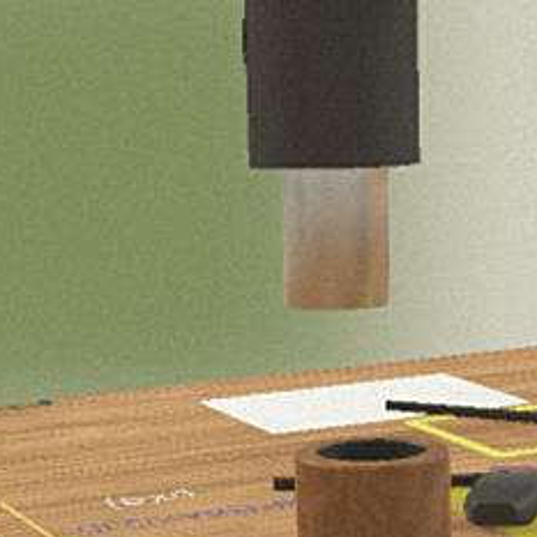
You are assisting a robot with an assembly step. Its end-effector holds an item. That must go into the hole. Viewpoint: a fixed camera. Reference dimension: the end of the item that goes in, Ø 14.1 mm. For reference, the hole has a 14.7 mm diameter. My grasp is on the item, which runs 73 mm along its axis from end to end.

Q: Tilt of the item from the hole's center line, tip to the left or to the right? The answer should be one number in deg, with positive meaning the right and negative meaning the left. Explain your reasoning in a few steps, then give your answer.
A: Tip at (337, 304)
30 mm back along its center line: (332, 74)
If it were straight, that would be at (330, 75)
The difference has a component of 2.0 px to the right
At about 7.68 px/mm, that's 2.0 / 7.68 = 0.3 mm
Its rear end leans asin(0.3 / 30) = 1° that way, so its tip points to the left
=> -1

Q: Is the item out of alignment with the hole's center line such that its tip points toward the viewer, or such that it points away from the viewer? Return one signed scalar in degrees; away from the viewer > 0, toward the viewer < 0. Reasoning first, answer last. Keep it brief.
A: If it were straight, the item would be seen about 82° from end-on
It's seen about 84° from end-on
Its rear end leans 84 - 82 = 2° away from the viewer, so its tip points toward the viewer
=> -2

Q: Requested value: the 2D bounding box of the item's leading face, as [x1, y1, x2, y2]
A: [287, 299, 387, 310]

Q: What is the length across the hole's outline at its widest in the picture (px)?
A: 108 px

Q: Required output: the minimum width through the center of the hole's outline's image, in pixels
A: 22 px

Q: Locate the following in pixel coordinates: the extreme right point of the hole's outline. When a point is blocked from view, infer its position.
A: (425, 448)

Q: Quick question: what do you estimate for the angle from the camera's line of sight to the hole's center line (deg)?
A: 78°

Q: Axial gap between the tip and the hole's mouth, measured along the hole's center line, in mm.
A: 19.9 mm

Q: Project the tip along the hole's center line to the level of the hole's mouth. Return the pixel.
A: (342, 451)
